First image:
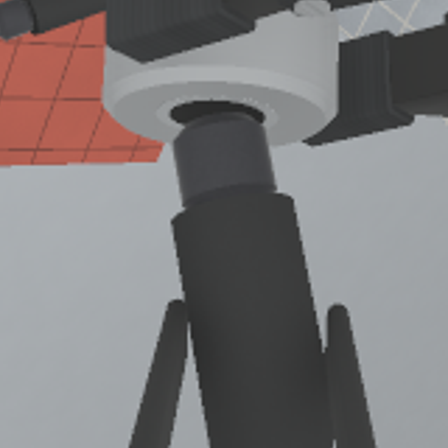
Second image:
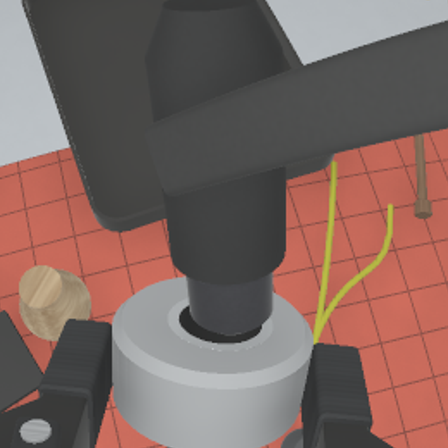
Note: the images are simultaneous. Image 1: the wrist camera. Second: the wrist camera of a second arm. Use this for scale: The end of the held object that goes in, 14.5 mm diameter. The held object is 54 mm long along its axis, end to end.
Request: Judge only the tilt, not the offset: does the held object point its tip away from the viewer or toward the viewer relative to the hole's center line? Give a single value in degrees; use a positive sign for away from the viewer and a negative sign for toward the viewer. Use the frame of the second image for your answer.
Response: 9.9
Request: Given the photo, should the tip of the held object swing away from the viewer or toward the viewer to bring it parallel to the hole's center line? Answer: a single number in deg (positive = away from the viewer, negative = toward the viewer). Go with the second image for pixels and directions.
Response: -9.9
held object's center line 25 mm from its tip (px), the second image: (224, 190)
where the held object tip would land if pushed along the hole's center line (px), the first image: (216, 111)
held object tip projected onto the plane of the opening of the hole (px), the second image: (230, 325)
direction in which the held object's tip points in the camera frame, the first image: [-0.18, -0.95, 0.26]
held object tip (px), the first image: (216, 123)
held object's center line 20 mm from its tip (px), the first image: (239, 250)
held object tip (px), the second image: (231, 315)
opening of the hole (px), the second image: (220, 320)
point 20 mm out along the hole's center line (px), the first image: (211, 242)
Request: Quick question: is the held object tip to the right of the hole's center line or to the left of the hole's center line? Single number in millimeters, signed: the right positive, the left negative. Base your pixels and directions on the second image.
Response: 1.9
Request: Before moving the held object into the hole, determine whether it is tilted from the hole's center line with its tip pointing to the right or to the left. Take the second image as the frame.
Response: right
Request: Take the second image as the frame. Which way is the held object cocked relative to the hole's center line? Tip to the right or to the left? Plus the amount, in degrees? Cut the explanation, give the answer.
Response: 7.2 degrees right
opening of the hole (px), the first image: (217, 116)
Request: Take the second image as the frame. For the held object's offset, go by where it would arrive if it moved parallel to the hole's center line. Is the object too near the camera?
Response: Yes
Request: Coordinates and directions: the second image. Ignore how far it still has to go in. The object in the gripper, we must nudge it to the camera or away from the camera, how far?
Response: Away from the camera, 1.3 mm.
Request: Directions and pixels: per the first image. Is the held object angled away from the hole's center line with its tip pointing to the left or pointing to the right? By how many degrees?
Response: 12.3 degrees left
